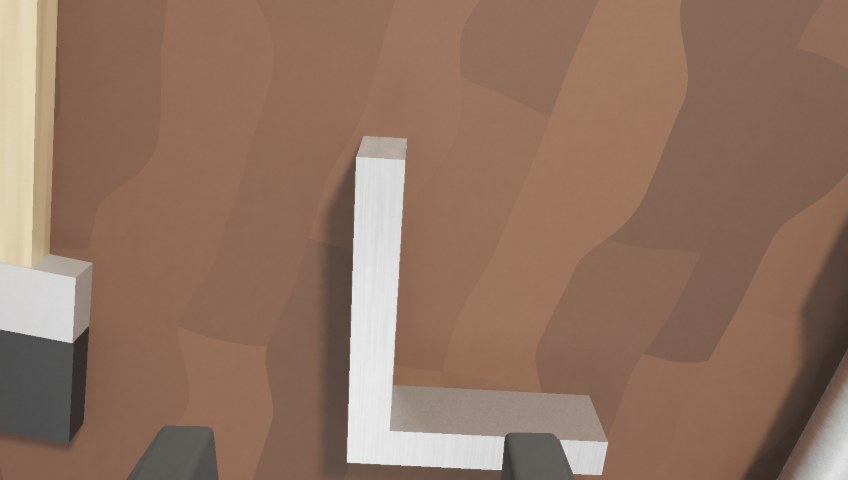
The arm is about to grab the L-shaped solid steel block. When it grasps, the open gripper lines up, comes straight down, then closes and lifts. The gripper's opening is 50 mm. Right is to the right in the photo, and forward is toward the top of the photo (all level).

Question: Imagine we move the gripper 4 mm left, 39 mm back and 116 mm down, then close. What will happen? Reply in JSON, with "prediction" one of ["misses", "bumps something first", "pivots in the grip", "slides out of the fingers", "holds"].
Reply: {"prediction": "holds"}

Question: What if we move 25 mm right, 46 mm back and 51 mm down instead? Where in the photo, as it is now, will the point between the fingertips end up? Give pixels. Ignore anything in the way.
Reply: [472, 476]
